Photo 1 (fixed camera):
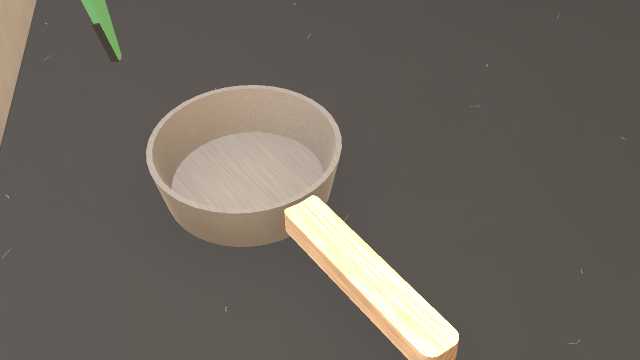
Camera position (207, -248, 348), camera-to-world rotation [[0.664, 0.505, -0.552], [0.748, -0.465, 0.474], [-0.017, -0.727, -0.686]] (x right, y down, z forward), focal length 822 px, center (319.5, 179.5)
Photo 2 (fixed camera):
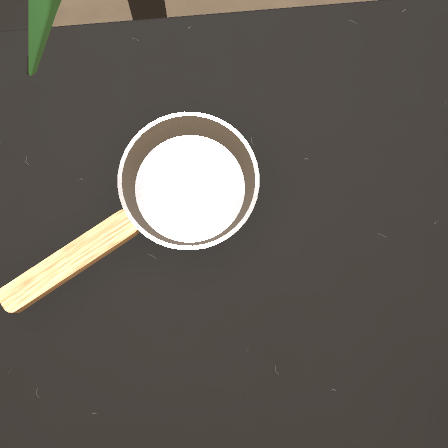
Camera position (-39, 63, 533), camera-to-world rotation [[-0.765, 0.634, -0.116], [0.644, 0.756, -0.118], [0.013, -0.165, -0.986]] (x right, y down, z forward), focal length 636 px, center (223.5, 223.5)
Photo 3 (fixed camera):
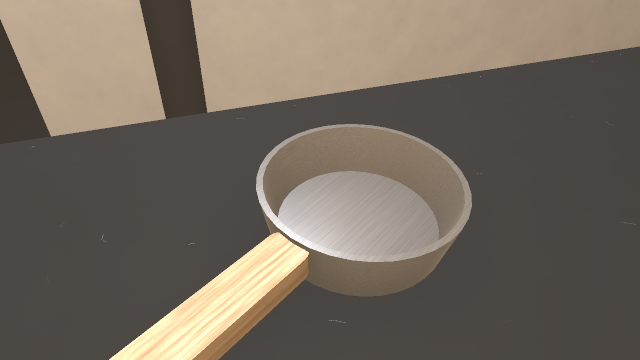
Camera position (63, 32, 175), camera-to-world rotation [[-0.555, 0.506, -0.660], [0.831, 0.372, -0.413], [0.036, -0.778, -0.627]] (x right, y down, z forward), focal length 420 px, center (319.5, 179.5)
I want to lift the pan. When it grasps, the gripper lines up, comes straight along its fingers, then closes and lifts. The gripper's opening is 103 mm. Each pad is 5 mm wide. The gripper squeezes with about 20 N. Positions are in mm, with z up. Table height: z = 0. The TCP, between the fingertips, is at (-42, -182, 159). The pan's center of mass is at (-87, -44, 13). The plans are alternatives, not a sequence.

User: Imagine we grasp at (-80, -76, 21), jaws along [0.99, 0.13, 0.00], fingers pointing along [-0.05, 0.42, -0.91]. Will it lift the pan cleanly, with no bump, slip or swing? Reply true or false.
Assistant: false

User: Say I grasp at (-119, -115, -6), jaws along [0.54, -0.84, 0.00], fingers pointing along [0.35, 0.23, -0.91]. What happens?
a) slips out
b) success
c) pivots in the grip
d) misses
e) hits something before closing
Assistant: e
